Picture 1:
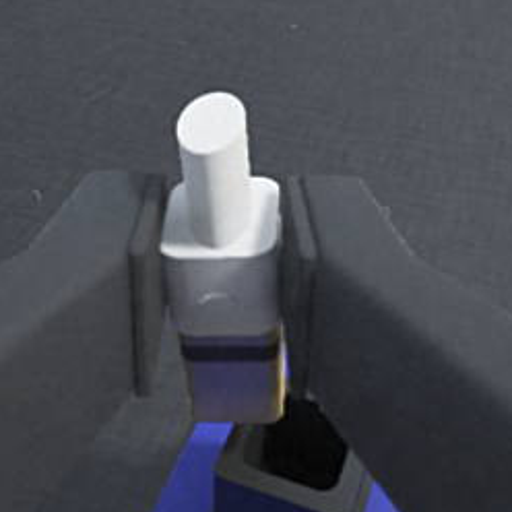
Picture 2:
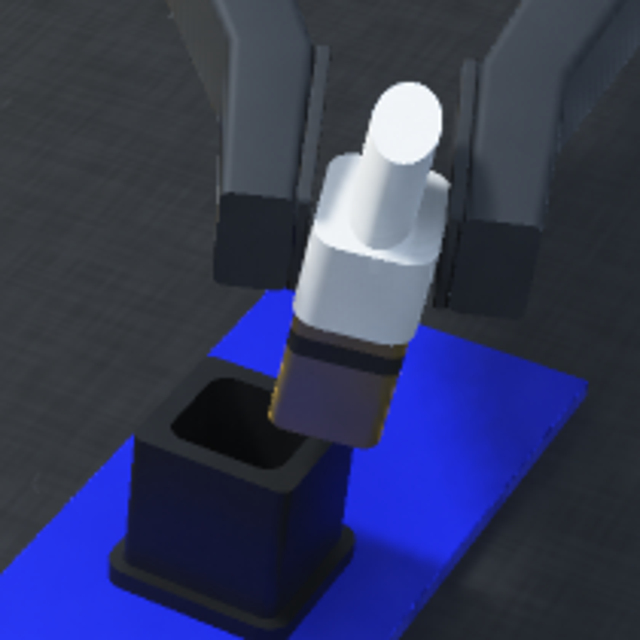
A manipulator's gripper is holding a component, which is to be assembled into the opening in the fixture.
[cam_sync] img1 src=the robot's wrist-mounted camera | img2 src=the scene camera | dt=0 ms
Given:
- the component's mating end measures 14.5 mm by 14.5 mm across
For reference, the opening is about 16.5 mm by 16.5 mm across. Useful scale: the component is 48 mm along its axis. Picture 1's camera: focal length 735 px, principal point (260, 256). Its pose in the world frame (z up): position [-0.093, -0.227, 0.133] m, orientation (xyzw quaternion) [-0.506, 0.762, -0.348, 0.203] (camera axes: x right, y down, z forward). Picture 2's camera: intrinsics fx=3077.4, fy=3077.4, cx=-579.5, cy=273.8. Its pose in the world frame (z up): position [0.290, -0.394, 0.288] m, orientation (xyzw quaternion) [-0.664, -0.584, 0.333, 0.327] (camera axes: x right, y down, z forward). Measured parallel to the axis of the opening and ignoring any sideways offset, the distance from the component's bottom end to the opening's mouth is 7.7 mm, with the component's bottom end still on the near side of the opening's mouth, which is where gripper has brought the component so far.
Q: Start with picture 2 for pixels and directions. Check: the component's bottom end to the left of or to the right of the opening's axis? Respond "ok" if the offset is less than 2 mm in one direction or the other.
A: right
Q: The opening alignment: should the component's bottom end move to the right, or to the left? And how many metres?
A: left, 0.0103 m
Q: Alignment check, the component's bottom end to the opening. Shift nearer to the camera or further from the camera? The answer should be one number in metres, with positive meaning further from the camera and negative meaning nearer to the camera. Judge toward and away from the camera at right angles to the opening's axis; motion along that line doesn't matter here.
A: 0.0040
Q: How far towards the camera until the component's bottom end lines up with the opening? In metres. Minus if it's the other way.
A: -0.0040
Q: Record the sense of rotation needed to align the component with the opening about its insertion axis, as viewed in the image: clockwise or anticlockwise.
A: clockwise
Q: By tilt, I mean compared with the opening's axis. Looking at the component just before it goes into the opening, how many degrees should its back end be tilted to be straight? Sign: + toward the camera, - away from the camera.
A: -6°
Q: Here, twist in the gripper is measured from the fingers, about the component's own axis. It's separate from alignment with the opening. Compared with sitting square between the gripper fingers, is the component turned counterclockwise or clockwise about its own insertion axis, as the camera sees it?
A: Clockwise
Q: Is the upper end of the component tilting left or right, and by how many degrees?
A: Right, 5 degrees
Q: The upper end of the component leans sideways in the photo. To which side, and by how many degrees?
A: Right, 5°
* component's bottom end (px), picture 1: (239, 390)
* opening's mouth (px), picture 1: (300, 438)
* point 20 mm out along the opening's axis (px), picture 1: (310, 361)
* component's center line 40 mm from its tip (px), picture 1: (217, 178)
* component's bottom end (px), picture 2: (329, 404)
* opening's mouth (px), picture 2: (246, 422)
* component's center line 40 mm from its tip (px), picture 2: (392, 174)
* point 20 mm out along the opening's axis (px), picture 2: (260, 302)
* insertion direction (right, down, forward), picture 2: [0.06, 0.82, 0.56]
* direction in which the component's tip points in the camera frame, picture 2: [0.00, 0.74, 0.67]
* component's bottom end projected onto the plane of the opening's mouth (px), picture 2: (323, 450)
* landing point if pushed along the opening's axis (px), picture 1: (238, 417)
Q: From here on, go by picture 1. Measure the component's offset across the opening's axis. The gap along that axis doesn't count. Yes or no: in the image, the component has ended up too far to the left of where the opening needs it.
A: Yes
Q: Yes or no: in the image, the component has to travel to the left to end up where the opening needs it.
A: No
